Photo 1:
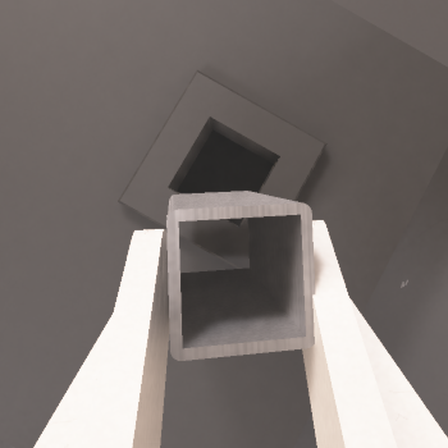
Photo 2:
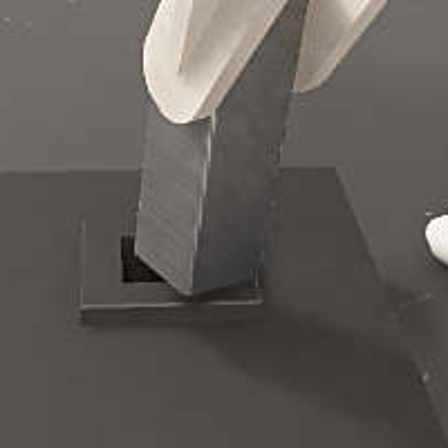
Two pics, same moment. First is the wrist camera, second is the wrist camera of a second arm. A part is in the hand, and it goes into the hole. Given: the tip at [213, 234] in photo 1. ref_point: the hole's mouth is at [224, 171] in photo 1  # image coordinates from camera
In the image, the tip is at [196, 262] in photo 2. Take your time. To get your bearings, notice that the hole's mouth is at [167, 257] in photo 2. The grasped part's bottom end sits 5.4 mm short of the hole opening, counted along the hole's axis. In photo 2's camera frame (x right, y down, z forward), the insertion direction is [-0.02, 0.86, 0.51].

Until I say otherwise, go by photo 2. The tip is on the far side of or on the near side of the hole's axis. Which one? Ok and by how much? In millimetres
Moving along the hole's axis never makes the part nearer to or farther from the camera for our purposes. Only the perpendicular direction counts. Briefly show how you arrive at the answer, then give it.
Tip at [196, 262], hole at [167, 257]
Gap along the axis ≈ 5.4 mm
Pushed straight in, it lands at [195, 291]
Its miss has a component of 33.6 px to the near side
Scale that way ≈ 3.14 px/mm
Offset = 33.6 / 3.14 = 10.7 mm
So: Near side, 10.7 mm

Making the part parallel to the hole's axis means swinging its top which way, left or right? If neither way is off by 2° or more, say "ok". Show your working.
Tip at [196, 262]
20 mm back along its center line: [213, 148]
If it were straight, that would be at [198, 147]
The difference has a component of 14.6 px right
At about 6.68 px/mm, that's 14.6 / 6.68 = 2.2 mm
Its top leans asin(2.2 / 20) = 6° that way, so its tip points left
So: Left

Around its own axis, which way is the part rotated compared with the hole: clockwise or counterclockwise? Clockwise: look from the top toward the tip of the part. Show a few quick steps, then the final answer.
Across its tip, its midline runs from [157, 273] to [233, 253]
Matched to the hole, that would run from [149, 259] to [242, 266]
So it's rolled about 32° counterclockwise
So: Counterclockwise
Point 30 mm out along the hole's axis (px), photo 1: [222, 158]
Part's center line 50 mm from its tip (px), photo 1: [242, 279]
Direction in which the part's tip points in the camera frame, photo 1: [-0.20, 0.07, 0.98]
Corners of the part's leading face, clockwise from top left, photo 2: [131, 250], [206, 231], [262, 275], [185, 297]
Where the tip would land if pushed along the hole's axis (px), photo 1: [214, 233]
